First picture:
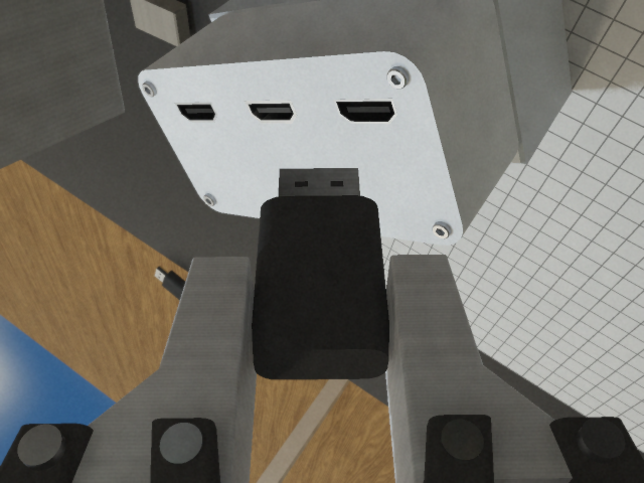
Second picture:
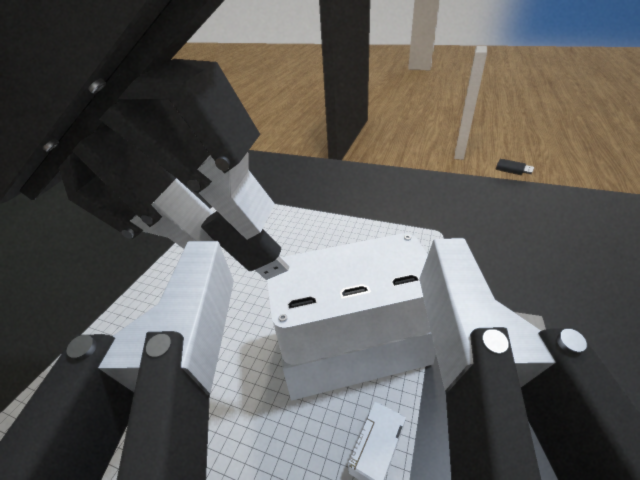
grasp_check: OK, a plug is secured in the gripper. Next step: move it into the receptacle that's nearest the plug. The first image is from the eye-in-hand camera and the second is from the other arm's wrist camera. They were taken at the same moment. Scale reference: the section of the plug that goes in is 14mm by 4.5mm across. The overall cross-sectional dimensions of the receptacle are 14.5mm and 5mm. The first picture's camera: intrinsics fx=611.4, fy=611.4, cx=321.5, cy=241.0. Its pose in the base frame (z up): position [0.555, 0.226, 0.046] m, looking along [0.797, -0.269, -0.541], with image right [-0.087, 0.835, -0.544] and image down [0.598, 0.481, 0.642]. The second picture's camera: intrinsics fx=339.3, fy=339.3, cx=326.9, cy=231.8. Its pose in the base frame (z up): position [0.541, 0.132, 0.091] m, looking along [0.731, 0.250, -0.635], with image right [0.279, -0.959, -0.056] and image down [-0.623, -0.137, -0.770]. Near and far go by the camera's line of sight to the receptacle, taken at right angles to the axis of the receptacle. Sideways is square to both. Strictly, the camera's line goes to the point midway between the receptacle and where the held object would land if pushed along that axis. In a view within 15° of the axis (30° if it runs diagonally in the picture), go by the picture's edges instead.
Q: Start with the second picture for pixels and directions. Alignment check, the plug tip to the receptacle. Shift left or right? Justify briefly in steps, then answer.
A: Leading end at (278, 272), receptacle at (302, 302)
Gap along the axis ≈ 28.5 mm
Pushed straight in, it lands at (286, 311)
Its miss has a component of 16.6 px left
Scale that way ≈ 1.95 px/mm
Offset = 16.6 / 1.95 = 8.5 mm
=> Right
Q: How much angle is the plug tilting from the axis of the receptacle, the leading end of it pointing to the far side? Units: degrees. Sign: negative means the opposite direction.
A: -14
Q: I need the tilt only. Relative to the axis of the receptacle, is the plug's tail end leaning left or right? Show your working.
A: Leading end at (278, 272)
30 mm back along its center line: (231, 227)
If it were straight, that would be at (267, 220)
The difference has a component of 38.4 px left
At about 2.49 px/mm, that's 38.4 / 2.49 = 15.4 mm
Its tail end leans asin(15.4 / 30) = 31° that way, so its leading end points right
=> Left
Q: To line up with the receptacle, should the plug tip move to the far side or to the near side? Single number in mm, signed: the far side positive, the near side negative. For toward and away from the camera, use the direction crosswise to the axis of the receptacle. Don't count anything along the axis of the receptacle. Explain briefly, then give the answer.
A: The second picture: leading end at (278, 272), receptacle at (302, 302)
The first picture: leading end at (318, 176), receptacle at (366, 111)
Let g be the gap along the axis, d the offset away from the second picture's camera, and s the offset to the right in the second picture
s ≈ -8.5 mm
In the second picture it looks 15.0 mm out along the axis: 0.64 g + 0.77 d + 0.03 s = 15.0
In the first picture it looks 2.0 mm across the axis (right is positive): 0.81 d - 0.59 s = 2.0
Solving: g = 28.3 mm, d = -3.7 mm
=> 3.7
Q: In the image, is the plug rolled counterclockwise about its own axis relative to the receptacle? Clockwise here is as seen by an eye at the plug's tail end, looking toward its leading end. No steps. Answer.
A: No
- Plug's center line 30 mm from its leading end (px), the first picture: (320, 315)
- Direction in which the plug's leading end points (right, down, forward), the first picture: [-0.01, -0.76, 0.65]
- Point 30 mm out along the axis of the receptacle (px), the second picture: (295, 260)
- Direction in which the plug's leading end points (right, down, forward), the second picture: [0.59, 0.67, 0.44]
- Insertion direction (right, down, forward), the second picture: [0.06, 0.77, 0.64]
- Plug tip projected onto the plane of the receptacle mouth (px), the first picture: (394, 95)
